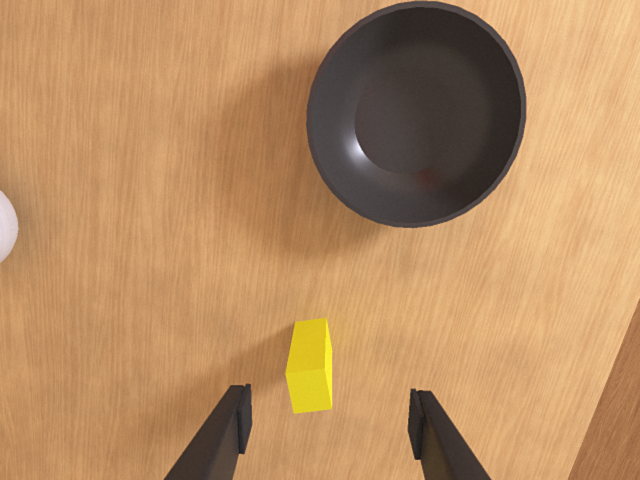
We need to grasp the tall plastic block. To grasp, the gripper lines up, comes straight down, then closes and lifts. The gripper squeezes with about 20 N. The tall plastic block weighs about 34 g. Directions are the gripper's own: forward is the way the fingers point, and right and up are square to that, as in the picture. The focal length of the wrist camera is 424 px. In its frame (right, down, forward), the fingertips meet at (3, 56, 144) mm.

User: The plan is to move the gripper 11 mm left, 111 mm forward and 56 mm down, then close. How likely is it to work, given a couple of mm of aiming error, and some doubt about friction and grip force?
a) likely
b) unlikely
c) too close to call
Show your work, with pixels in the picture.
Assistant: Open fingertips: (268, 369) and (353, 371)
Their height above the table: 39 mm
Way in: clear.
The fingers overlap it by 25 mm from their tips.
Width at the pads: 24 mm
Once gripped, the pads press on it head-on.
Weight: about 34 g
Center of mass: (311, 360), 2 mm horizontally from the middle of where it's gripped
The pads can hold that.
Answer: a
